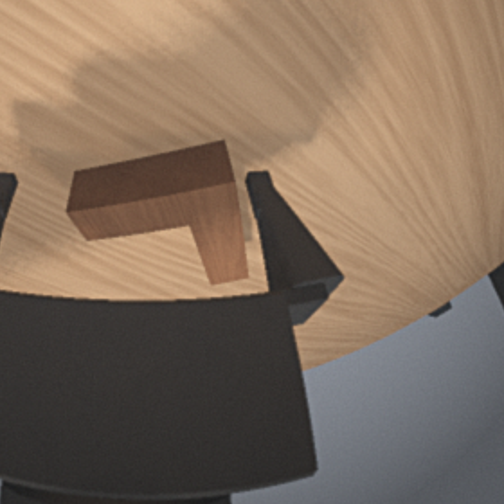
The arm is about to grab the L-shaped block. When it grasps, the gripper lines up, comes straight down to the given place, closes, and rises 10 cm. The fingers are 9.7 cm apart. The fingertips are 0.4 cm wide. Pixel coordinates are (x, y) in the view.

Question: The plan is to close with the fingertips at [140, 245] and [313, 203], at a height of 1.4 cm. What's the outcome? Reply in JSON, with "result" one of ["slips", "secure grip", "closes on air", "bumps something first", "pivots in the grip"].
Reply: {"result": "secure grip"}
